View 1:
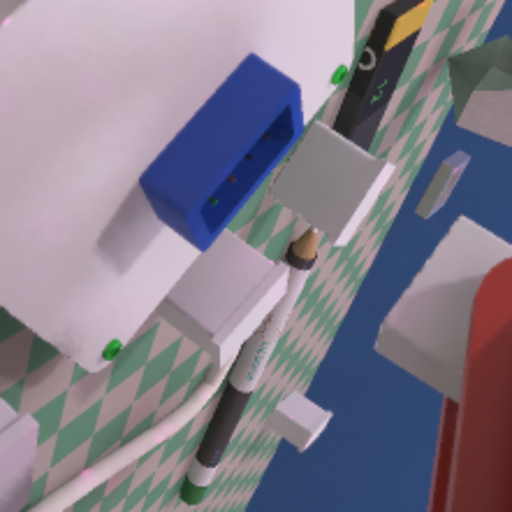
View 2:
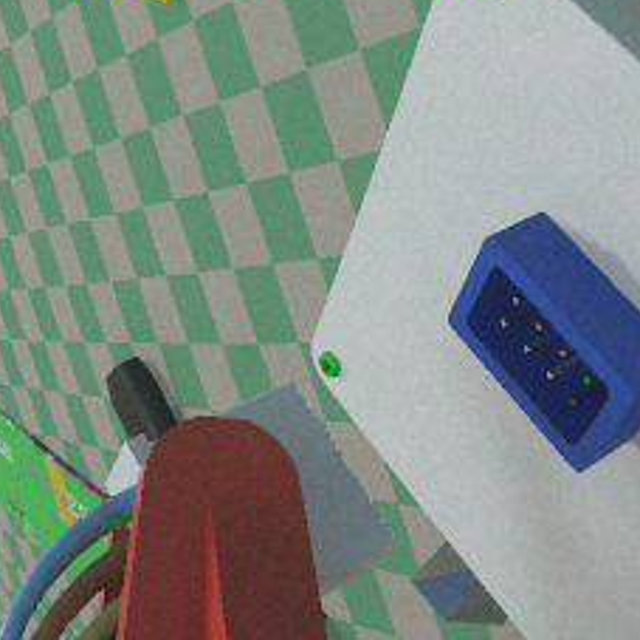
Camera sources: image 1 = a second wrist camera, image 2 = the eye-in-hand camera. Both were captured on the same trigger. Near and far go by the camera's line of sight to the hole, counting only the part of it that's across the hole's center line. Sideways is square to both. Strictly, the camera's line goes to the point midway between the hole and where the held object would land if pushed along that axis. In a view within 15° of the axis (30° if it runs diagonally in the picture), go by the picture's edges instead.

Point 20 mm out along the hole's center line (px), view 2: x=398, y=431
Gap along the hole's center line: 28.6 mm
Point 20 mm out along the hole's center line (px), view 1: x=364, y=250
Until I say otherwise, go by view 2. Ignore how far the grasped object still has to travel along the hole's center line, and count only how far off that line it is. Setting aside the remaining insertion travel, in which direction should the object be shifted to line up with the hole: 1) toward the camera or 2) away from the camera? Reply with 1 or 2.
1
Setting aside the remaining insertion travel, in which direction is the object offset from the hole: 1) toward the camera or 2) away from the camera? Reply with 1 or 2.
2
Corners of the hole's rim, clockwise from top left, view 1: x=290, y=101, x=294, y=136, x=210, y=237, x=199, y=209
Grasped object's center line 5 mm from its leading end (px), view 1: x=448, y=302
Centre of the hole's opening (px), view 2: x=534, y=356
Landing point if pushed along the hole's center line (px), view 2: x=529, y=370
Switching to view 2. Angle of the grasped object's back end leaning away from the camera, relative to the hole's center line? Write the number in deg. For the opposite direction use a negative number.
0
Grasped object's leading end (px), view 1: x=417, y=282
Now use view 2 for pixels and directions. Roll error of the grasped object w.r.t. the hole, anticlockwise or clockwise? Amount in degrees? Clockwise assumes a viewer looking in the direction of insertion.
Clockwise, 8°
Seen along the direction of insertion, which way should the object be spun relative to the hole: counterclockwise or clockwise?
It should be spun counterclockwise.
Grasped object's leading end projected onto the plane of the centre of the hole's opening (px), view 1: x=246, y=166
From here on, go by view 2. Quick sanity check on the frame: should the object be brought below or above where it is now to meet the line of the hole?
Above
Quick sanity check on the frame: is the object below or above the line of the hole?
Below
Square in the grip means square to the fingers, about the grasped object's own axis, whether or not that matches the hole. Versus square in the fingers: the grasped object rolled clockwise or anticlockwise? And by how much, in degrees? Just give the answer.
0°
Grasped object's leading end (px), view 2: x=328, y=478
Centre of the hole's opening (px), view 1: x=249, y=170
